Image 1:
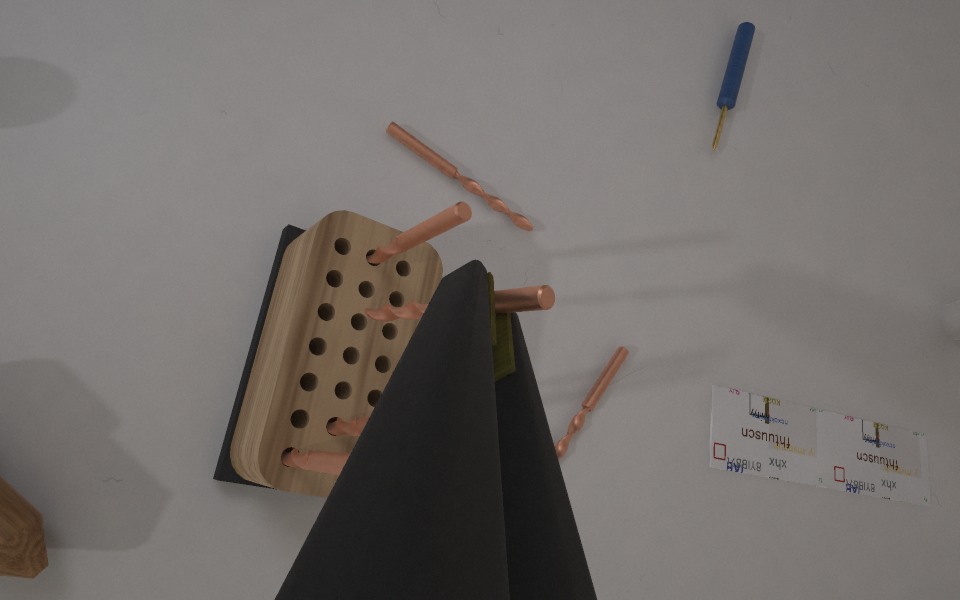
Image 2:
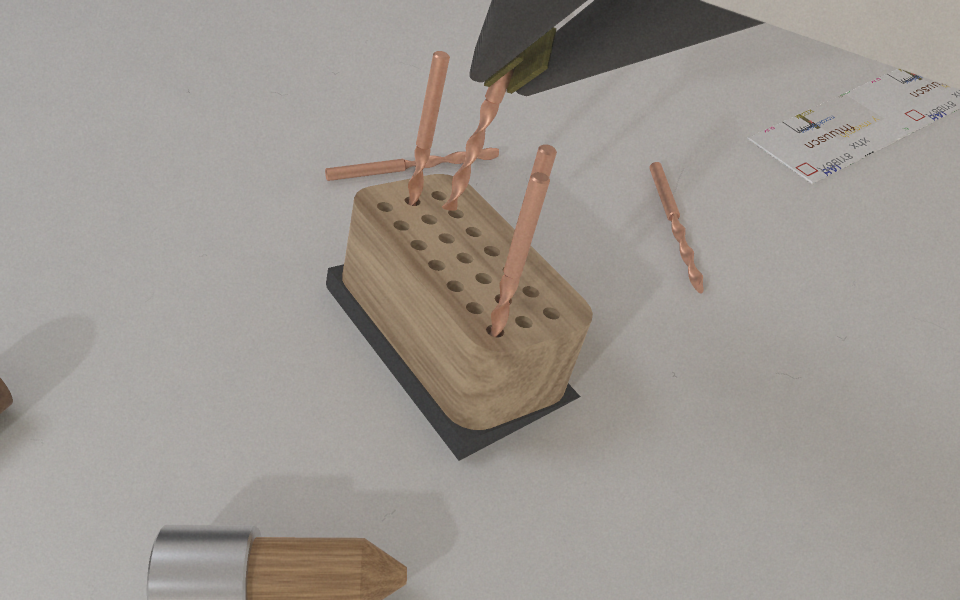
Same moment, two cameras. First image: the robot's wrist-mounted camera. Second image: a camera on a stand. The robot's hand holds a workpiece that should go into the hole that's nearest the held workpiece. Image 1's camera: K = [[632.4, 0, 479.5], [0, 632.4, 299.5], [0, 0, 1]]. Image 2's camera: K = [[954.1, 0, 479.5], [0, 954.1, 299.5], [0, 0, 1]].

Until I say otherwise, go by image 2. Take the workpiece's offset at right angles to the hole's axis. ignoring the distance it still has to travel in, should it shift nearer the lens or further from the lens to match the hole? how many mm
further from the lens, 1 mm
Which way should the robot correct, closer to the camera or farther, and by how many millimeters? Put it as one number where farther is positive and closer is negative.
+1 mm
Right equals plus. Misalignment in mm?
-1 mm
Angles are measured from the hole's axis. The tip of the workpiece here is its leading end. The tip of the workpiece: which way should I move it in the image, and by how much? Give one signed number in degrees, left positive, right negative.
-8°
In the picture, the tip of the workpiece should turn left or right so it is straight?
right
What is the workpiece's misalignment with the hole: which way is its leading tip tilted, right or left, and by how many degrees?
Left, 8 degrees
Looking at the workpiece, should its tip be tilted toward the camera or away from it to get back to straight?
away
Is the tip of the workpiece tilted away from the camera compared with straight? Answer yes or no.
no
